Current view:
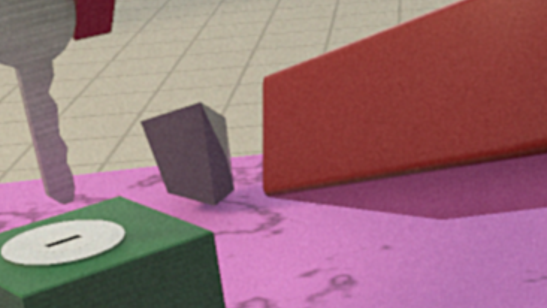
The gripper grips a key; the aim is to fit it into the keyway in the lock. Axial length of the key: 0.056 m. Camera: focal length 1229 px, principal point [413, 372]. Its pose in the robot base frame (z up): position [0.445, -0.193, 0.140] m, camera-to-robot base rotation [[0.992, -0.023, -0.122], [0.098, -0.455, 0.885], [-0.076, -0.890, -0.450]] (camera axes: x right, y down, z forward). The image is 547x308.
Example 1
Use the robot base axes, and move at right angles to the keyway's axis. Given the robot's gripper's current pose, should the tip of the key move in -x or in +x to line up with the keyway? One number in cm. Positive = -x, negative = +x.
0.3
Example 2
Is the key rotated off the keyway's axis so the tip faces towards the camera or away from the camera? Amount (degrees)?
2 degrees away
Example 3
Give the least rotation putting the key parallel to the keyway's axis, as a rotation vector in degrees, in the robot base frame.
[-2, 1, 0]
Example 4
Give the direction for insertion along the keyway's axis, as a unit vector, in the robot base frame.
[0.00, 0.00, -1.00]
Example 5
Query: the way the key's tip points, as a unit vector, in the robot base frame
[0.01, 0.04, -1.00]
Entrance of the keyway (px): [63, 241]
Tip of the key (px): [66, 202]
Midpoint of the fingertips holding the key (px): [28, 11]
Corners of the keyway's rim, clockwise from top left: [43, 245], [77, 234], [83, 236], [48, 248]
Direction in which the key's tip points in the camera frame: [0.09, 0.87, 0.48]
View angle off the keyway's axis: 71 degrees
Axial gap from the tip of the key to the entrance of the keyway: 0.9 cm
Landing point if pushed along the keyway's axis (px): [74, 239]
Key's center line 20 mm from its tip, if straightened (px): [48, 118]
